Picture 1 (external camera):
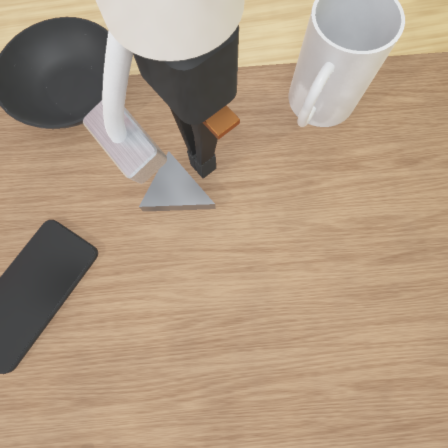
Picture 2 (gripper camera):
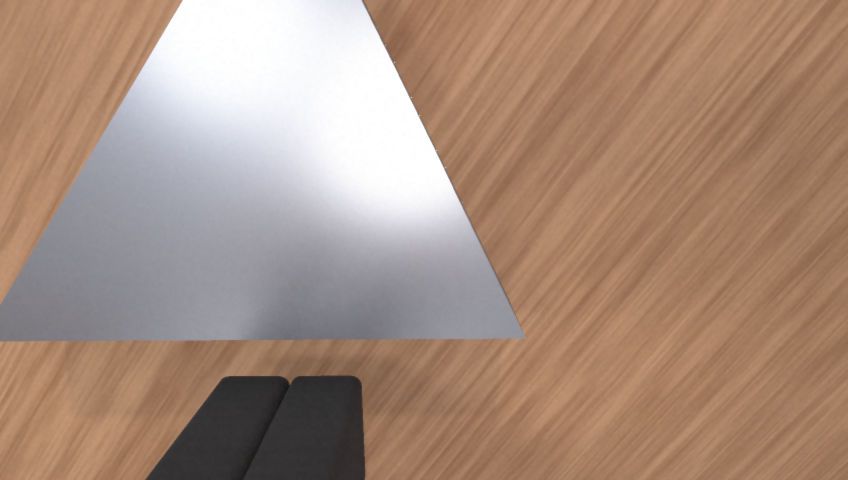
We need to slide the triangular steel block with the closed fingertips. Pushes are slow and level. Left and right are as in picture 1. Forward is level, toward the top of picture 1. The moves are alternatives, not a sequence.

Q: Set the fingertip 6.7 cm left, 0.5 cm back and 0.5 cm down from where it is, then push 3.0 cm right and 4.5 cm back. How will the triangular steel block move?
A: It slides, and turns counterclockwise by about 40° (seen from above).

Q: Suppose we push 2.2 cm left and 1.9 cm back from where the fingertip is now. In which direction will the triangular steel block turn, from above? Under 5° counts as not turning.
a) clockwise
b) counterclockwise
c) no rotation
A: c

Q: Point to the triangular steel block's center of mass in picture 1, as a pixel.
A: (175, 189)
